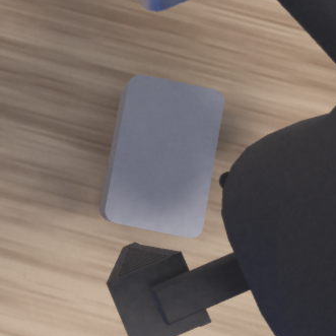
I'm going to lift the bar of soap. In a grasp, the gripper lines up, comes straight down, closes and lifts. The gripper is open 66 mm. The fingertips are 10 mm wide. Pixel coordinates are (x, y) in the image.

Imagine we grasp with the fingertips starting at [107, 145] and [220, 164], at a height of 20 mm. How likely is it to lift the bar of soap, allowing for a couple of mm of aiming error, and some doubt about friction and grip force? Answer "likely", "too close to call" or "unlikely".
likely
